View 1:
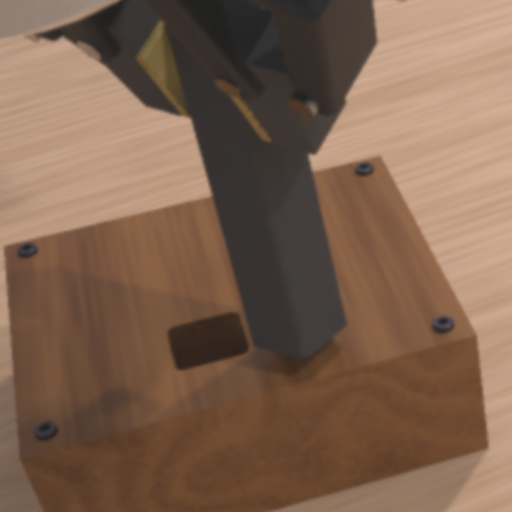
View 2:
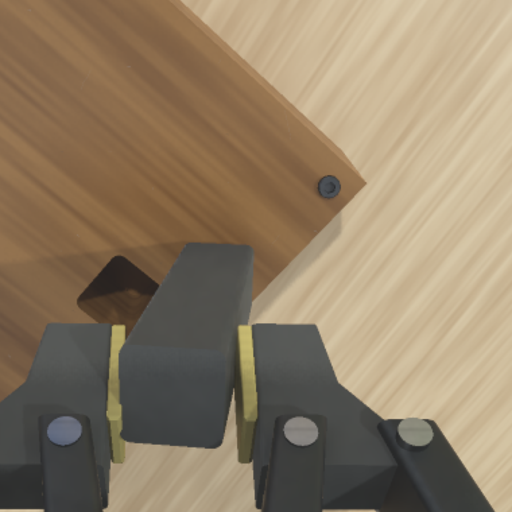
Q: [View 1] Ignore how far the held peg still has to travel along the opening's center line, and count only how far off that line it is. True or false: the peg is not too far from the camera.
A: True
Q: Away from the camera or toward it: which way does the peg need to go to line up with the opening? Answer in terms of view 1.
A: away
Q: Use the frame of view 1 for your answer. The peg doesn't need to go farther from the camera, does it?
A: Yes, it does.
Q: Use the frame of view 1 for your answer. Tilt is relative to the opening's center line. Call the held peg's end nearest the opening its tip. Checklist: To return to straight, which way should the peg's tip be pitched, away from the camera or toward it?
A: The tip should be pitched 9° away from the camera.
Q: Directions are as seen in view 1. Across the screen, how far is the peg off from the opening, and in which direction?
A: 19 mm to the right
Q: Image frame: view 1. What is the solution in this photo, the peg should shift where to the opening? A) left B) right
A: A
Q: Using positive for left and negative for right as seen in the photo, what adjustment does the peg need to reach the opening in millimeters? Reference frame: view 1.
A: +19 mm
